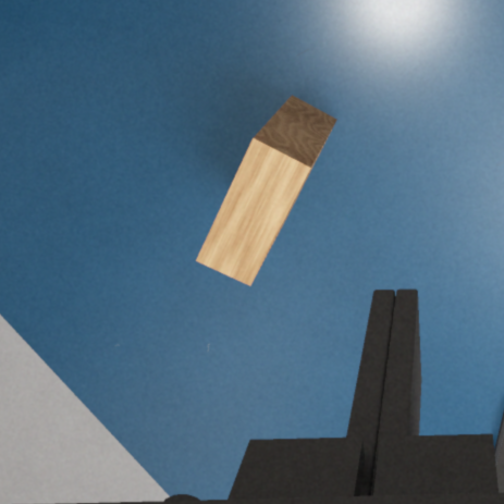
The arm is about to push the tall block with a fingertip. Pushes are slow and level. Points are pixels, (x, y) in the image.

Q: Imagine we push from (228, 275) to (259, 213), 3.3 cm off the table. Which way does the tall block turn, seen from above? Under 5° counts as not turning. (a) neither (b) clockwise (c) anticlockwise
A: a
